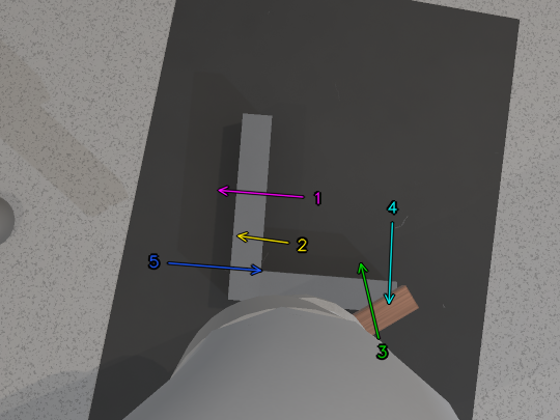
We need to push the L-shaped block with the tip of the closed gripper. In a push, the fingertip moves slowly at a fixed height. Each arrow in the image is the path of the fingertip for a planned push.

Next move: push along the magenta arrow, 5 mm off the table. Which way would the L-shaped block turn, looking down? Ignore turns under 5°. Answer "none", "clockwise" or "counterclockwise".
counterclockwise
